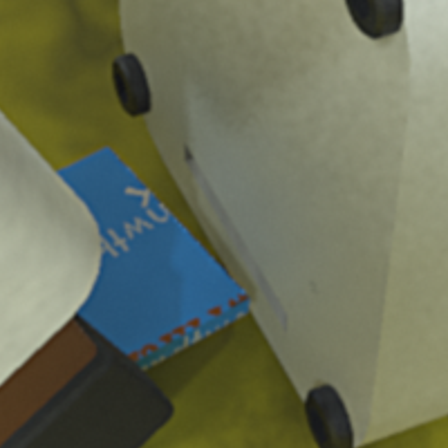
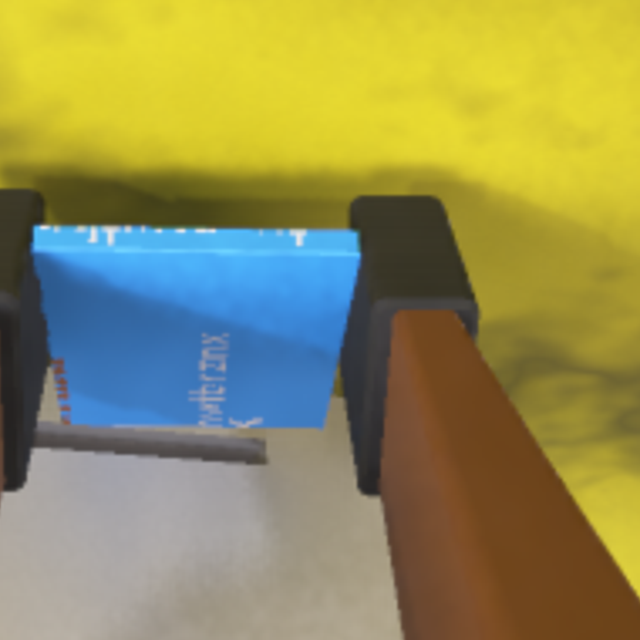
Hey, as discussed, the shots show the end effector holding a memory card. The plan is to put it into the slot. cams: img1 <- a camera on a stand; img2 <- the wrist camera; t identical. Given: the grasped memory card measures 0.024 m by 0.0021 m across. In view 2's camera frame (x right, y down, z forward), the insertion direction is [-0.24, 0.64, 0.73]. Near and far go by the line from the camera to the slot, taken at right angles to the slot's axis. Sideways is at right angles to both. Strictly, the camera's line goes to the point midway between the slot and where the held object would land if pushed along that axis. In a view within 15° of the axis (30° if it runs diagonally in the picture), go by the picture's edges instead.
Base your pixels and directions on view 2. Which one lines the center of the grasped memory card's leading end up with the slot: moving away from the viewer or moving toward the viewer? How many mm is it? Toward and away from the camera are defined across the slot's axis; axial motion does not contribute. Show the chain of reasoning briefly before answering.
View 2: leading end at (193, 416), slot at (141, 442)
View 1: leading end at (177, 226), slot at (234, 234)
Let g be the gap along the axis, d the offset away from view 2's camera, and s the offset to the right in view 2
s ≈ 3.1 mm
In view 2 it looks 4.2 mm out along the axis: 0.41 g + 0.91 d - 0.03 s = 4.2
In view 1 it looks 5.1 mm out along the axis: 0.96 g + 0.28 d + 0.06 s = 5.1
Solving: g = 4.3 mm, d = 2.8 mm
=> toward, 2.8 mm
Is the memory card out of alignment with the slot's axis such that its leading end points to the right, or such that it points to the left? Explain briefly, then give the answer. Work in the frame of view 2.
Leading end at (193, 416)
30 mm back along its center line: (196, 252)
If it were straight, that would be at (283, 255)
The difference has a component of 78.0 px to the left
At about 13.42 px/mm, that's 78.0 / 13.42 = 5.8 mm
Its rear end leans asin(5.8 / 30) = 11° that way, so its leading end points to the right
=> right
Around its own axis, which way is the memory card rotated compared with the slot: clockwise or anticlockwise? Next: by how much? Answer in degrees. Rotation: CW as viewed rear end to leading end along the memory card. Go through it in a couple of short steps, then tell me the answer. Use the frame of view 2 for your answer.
Across its leading end, its midline runs from (63, 414) to (322, 418)
Matched to the slot, that would run from (63, 417) to (322, 415)
So it's rolled about 1° clockwise
=> clockwise, 1°
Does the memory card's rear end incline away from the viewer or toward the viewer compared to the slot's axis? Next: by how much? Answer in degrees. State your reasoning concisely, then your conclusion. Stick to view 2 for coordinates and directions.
Leading end at (193, 416)
30 mm back along its center line: (196, 252)
If it were straight, that would be at (283, 255)
The difference has a component of 34.8 px toward the viewer
At about 11.29 px/mm, that's 34.8 / 11.29 = 3.1 mm
Its rear end leans asin(3.1 / 30) = 6° that way, so its leading end points away from the viewer
=> toward, 6°
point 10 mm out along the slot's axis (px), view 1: (139, 264)
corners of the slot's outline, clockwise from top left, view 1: (185, 143), (287, 315), (286, 332), (184, 161)
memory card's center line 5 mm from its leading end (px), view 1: (135, 248)
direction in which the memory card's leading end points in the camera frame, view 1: [0.78, -0.41, 0.47]
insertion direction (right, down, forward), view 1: [0.90, -0.27, 0.34]
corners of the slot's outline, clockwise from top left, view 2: (11, 418), (266, 439), (267, 465), (9, 445)
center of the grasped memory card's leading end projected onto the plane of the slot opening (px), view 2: (183, 434)
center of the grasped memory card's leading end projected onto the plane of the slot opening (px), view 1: (217, 214)
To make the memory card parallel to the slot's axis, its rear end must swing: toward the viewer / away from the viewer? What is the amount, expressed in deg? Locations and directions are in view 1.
away, 8°
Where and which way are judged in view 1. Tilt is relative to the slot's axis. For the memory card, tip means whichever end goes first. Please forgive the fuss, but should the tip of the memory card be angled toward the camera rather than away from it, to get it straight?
Yes
